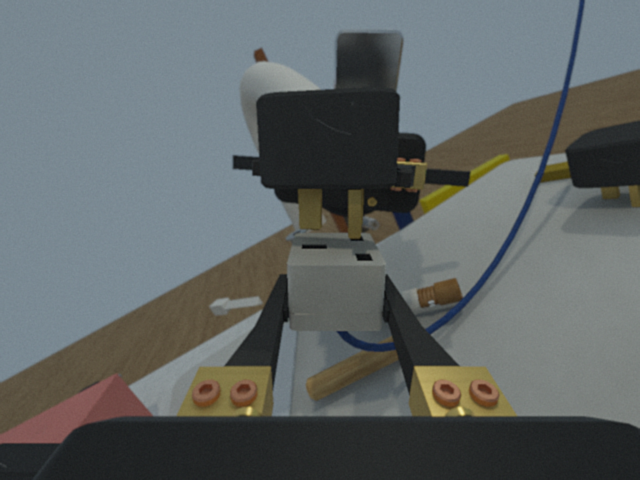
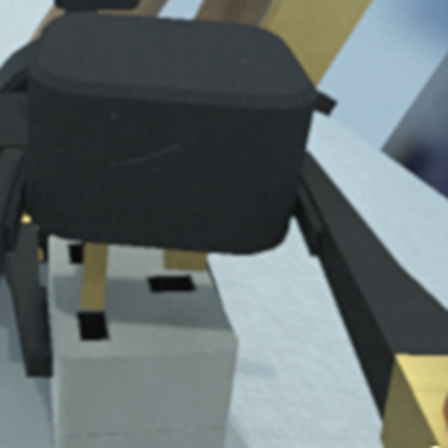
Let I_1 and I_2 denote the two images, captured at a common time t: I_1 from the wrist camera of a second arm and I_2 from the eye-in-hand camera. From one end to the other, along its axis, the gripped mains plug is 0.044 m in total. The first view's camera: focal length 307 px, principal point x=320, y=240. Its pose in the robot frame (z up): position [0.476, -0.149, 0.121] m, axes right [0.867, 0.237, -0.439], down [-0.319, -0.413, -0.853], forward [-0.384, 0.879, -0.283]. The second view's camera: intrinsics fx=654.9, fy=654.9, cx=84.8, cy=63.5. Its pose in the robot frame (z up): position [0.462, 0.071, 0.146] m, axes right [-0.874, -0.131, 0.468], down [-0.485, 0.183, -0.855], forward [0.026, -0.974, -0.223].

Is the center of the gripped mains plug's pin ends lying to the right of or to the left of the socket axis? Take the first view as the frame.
left

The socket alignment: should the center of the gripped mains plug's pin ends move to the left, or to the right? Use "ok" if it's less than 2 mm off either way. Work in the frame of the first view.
ok

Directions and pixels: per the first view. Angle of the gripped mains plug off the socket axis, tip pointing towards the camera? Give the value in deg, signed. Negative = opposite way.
3

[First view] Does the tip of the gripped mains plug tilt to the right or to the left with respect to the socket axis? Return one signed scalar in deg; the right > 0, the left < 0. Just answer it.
1

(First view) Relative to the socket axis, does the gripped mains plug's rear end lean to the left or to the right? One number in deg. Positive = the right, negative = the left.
-1

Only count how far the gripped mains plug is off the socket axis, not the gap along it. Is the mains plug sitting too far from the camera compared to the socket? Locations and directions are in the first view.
Yes

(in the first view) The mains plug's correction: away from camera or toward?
Toward the camera.

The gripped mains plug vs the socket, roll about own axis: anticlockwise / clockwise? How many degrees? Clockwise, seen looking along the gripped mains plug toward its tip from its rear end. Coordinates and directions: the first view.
clockwise, 9°
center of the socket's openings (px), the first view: x=334, y=246
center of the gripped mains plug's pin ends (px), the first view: x=330, y=229
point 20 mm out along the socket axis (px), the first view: x=335, y=193
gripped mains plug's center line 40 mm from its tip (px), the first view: x=330, y=114
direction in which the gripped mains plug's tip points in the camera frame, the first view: [0.01, 0.97, 0.24]
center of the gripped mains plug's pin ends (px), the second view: x=144, y=262
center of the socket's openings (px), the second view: x=134, y=284
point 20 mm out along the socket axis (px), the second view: x=140, y=195
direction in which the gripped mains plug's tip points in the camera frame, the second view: [-0.06, 0.93, 0.37]
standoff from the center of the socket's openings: 6.3 mm
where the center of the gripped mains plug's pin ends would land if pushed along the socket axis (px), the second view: x=142, y=289
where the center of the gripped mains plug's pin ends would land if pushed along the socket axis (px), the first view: x=330, y=245

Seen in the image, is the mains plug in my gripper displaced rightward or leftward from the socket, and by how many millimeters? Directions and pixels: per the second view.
Rightward, 1.7 mm

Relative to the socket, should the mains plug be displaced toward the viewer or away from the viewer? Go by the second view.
Away from the viewer

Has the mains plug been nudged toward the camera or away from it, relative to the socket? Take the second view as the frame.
Toward it

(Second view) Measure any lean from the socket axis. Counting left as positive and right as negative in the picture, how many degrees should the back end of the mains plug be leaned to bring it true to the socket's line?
2°
